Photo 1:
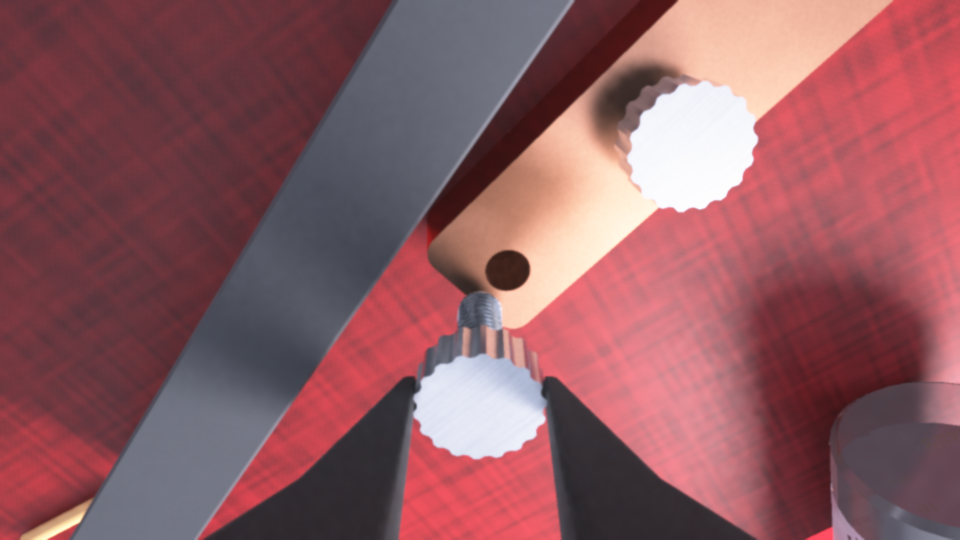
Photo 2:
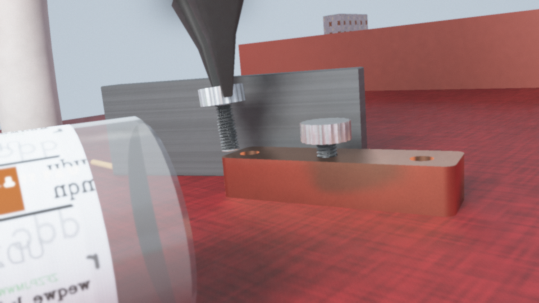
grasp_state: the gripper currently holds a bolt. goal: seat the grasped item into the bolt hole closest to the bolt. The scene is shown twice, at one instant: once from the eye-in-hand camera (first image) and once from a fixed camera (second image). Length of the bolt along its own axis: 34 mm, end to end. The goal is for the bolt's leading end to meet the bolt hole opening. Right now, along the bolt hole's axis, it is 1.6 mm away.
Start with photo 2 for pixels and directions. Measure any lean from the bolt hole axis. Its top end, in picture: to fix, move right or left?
right
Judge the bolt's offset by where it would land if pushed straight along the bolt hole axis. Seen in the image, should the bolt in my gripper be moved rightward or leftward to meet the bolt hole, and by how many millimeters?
Rightward, 9.7 mm
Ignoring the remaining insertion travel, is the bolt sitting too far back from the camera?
Yes.
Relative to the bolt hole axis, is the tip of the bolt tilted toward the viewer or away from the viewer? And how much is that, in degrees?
3.8° toward
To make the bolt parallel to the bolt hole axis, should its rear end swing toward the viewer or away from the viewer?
Toward
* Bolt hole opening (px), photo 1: [507, 270]
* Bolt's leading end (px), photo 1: [479, 309]
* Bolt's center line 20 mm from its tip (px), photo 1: [479, 362]
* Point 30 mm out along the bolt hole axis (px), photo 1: [527, 341]
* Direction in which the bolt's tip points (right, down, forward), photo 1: [0.00, -0.47, 0.88]
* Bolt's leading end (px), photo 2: [230, 150]
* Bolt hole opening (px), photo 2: [249, 153]
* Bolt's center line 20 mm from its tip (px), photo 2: [224, 113]
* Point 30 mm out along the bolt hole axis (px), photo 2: [244, 96]
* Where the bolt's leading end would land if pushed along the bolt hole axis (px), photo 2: [231, 153]
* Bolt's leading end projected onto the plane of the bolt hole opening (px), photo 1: [479, 306]
